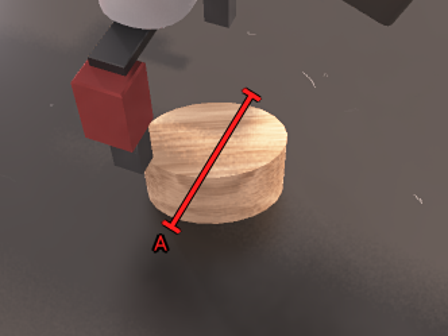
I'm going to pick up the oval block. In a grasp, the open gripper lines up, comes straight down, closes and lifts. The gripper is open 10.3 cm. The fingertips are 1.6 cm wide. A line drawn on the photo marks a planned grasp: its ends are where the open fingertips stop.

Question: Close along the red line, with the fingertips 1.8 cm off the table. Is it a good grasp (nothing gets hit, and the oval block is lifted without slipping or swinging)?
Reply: Yes.
